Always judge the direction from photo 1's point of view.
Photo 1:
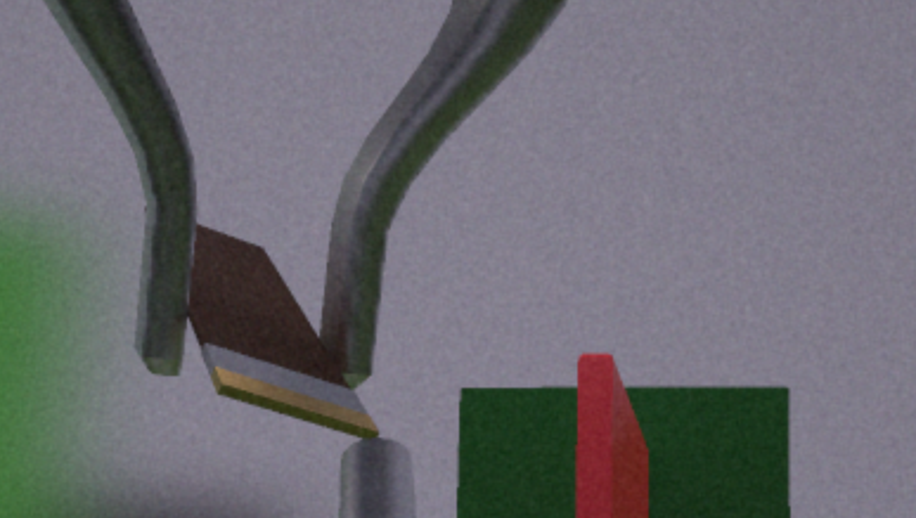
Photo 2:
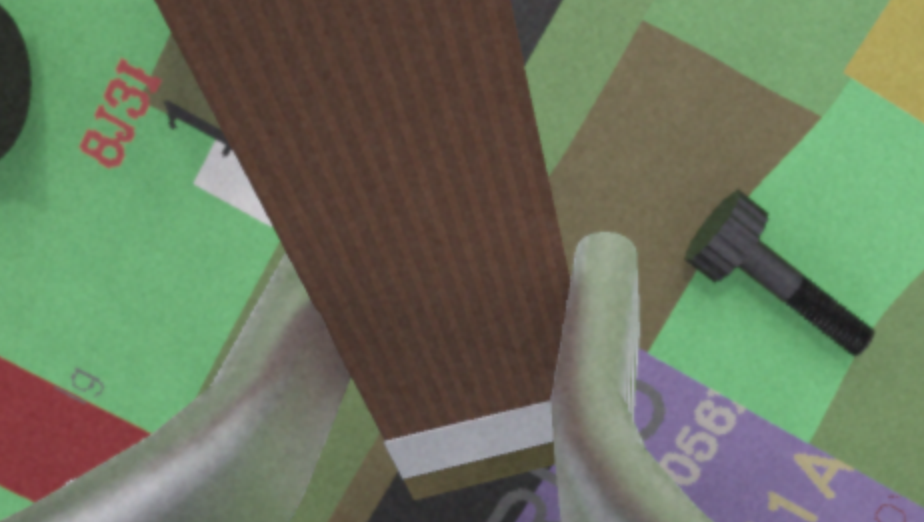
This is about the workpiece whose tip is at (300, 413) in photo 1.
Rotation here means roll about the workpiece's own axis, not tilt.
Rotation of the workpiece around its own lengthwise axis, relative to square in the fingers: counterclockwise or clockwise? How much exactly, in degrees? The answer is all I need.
15 degrees clockwise
